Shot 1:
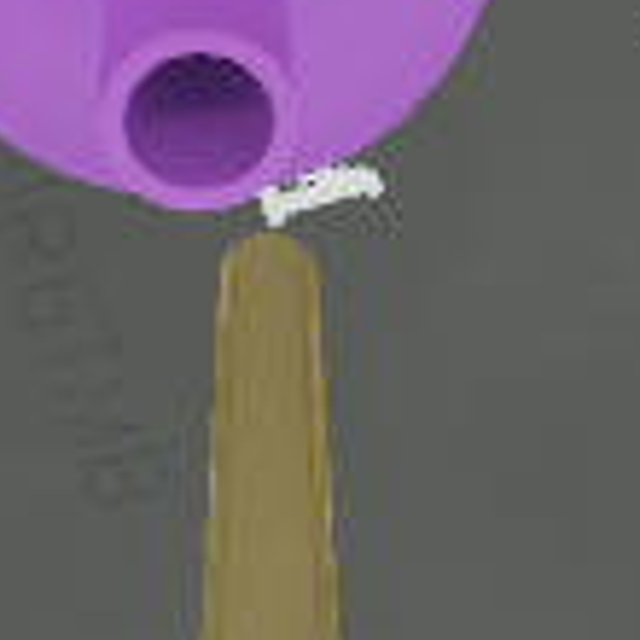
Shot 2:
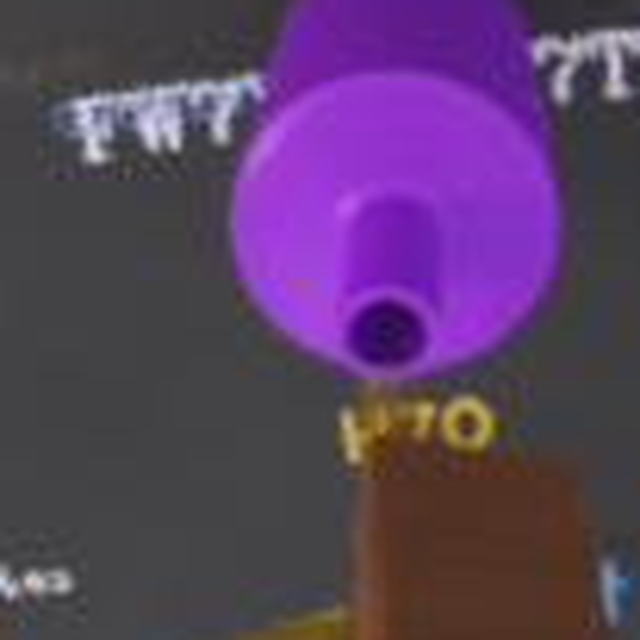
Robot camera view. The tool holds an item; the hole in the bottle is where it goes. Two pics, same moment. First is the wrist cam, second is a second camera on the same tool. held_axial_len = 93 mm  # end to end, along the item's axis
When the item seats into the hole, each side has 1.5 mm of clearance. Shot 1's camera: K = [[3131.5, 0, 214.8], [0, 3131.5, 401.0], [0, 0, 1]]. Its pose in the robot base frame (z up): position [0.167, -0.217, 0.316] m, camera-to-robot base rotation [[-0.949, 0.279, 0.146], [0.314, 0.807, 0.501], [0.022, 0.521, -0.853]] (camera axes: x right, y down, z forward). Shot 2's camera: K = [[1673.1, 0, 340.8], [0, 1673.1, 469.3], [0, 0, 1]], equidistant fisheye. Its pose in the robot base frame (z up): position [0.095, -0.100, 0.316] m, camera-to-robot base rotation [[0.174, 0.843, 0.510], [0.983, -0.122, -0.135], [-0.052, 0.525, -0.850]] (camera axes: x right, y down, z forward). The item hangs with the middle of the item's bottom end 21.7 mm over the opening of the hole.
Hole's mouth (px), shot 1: (199, 122)
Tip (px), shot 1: (268, 273)
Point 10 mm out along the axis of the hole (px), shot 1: (201, 187)
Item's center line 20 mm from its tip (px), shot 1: (269, 449)
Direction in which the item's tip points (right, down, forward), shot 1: [0.01, -0.56, 0.83]
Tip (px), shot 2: (389, 387)
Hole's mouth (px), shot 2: (387, 335)
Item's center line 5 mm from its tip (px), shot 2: (390, 409)
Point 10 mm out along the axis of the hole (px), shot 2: (385, 370)
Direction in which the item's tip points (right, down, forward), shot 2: [0.01, -0.56, 0.83]
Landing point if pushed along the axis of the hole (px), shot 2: (394, 308)
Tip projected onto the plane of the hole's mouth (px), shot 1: (257, 124)

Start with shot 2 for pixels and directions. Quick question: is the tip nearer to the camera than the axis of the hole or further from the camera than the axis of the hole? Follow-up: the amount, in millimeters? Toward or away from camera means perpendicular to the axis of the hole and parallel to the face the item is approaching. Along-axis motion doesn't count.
4.1 mm nearer

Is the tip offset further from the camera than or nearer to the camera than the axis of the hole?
Nearer

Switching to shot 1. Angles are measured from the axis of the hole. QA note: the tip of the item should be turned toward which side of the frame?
Left

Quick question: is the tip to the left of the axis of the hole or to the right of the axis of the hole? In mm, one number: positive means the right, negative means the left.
+4.1

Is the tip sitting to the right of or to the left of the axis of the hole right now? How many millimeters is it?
4.1 mm right
